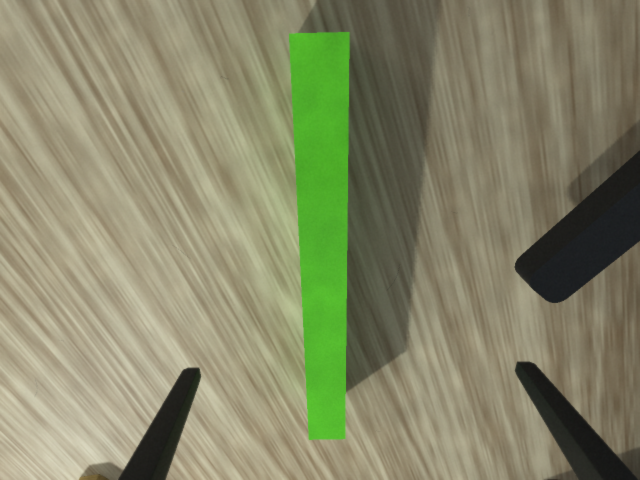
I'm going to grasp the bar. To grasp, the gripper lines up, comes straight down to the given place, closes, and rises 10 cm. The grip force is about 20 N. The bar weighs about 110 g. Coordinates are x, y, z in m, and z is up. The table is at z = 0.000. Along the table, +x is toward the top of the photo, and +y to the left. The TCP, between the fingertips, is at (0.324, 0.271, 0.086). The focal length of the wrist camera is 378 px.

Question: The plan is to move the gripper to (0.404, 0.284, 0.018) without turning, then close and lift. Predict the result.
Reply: It's held firmly, and lifts cleanly.

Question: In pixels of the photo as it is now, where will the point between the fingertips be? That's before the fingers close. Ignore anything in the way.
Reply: (317, 81)

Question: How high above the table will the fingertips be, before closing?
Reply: 0.018 m

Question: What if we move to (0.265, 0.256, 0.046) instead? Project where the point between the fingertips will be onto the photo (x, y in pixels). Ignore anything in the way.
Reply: (376, 403)

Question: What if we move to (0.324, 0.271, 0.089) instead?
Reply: (358, 376)
